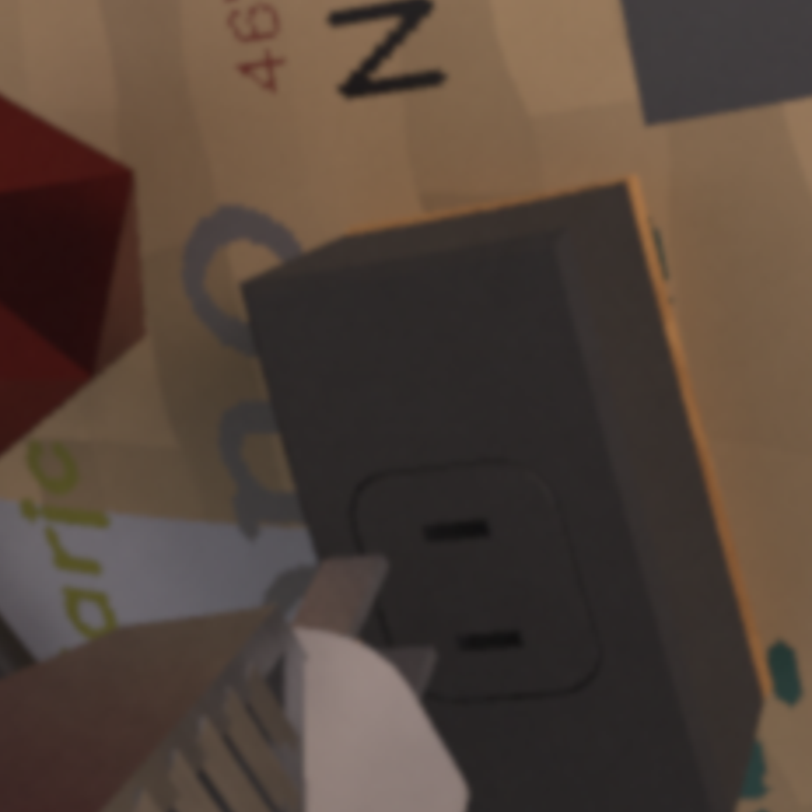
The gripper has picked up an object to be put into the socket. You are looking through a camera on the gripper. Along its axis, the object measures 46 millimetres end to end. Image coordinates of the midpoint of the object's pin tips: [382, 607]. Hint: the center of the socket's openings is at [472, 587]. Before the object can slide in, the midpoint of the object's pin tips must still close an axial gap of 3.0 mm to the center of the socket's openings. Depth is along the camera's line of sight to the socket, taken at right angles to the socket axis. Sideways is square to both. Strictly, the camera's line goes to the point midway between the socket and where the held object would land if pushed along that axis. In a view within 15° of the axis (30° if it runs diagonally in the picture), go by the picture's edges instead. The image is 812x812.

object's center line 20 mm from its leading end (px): [318, 747]
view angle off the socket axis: 31.8°
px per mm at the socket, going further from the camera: 8.4
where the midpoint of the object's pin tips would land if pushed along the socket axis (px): [393, 595]
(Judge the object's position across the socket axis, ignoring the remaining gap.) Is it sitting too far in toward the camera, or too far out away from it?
Too far out away from it
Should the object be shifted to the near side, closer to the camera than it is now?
Yes
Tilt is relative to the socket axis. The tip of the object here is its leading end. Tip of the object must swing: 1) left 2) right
2
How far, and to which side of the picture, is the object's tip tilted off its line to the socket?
12.2° to the left
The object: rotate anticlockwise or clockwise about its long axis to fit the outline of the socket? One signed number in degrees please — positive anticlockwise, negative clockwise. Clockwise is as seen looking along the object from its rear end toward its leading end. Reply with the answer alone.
-1.1
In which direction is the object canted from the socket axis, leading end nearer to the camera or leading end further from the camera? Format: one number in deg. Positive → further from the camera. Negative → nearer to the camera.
-11.1
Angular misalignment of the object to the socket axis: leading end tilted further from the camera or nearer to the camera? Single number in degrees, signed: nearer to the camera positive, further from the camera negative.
11.1
